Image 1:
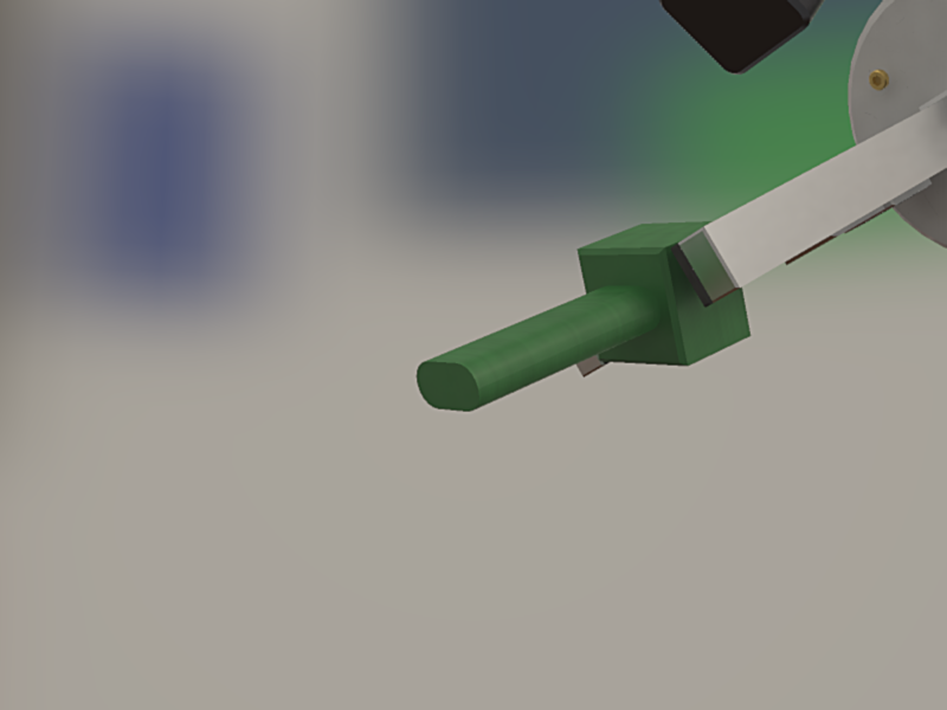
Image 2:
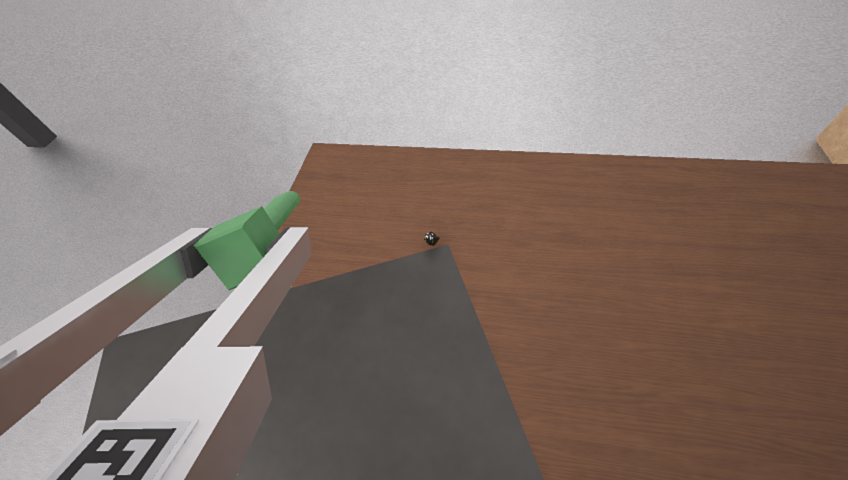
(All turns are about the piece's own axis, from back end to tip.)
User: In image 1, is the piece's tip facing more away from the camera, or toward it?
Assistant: toward
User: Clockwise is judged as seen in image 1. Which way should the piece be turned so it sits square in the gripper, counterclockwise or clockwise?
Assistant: counterclockwise
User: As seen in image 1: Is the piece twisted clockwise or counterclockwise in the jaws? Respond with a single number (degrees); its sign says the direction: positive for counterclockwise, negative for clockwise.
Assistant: -23
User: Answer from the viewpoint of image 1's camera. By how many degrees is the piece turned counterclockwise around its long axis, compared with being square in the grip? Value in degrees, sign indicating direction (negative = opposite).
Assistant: -23
